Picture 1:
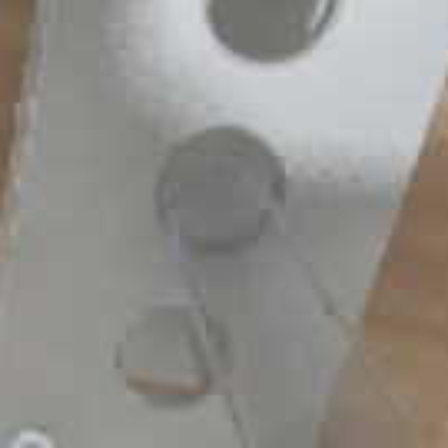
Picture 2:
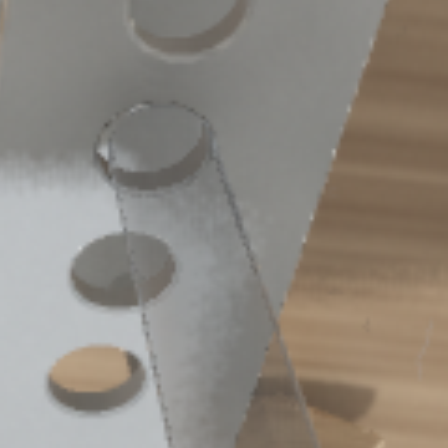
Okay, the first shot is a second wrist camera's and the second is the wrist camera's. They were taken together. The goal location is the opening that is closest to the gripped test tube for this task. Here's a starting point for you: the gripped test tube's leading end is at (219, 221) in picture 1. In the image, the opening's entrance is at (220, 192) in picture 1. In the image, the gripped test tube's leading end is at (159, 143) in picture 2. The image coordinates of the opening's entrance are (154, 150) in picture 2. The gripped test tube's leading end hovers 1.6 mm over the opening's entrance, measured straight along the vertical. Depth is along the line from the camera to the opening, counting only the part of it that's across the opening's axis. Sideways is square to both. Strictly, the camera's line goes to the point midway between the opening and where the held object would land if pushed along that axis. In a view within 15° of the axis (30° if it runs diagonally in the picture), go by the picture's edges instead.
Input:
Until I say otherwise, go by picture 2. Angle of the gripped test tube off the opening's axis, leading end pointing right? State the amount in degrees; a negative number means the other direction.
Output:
1

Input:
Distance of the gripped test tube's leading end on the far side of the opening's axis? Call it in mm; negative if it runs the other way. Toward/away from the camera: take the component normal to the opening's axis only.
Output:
-2.0

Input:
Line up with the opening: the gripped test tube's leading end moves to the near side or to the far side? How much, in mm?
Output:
2.0 mm to the far side

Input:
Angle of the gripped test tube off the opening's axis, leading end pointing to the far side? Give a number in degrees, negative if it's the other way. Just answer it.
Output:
3

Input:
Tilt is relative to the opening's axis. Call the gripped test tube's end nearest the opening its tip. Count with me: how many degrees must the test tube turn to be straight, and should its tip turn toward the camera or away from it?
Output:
3 degrees, toward the camera.
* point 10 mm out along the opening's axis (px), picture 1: (238, 229)
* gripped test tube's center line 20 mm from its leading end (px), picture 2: (200, 291)
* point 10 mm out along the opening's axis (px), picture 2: (176, 222)
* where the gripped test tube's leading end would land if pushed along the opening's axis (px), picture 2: (156, 133)
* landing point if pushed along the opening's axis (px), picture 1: (216, 216)

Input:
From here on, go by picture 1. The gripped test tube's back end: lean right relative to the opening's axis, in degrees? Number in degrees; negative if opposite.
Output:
0
